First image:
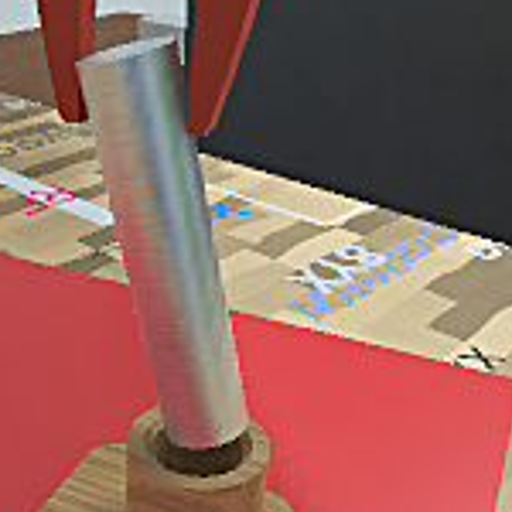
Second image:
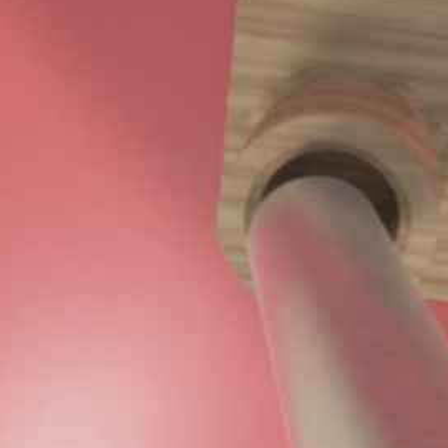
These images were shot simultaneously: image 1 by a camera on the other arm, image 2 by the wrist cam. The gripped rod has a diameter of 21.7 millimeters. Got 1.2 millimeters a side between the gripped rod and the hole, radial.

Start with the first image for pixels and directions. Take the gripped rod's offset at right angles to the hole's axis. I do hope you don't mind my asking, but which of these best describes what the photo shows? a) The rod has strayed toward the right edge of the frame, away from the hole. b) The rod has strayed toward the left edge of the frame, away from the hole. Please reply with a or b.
a
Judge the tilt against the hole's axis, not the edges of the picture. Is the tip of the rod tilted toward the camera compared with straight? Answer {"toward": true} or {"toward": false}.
{"toward": true}
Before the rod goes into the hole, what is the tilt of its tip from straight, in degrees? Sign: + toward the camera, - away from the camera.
+4°
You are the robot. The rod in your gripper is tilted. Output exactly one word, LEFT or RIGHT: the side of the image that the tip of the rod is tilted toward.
RIGHT
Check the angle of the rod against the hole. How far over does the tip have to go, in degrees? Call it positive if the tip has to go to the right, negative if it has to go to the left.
-14°
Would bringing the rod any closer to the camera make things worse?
No
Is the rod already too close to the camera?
No
